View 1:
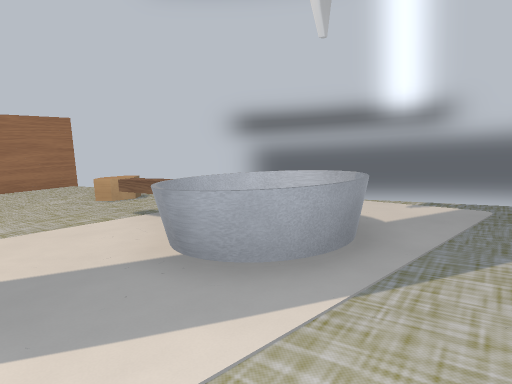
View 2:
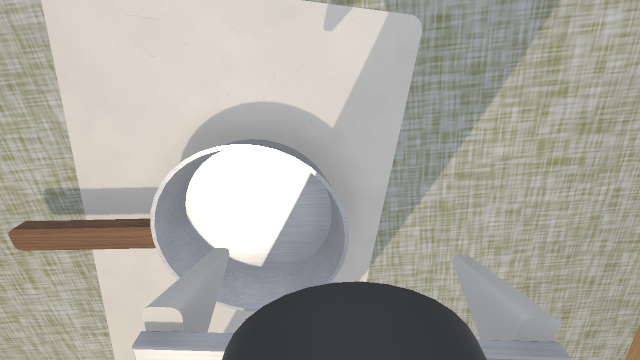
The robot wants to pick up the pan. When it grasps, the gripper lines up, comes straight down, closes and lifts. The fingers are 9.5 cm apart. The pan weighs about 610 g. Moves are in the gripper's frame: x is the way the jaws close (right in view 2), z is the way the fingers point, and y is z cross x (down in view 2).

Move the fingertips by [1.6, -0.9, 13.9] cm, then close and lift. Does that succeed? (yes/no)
no

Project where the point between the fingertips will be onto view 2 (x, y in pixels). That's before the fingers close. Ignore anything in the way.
[352, 140]

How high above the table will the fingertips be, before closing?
2.4 cm
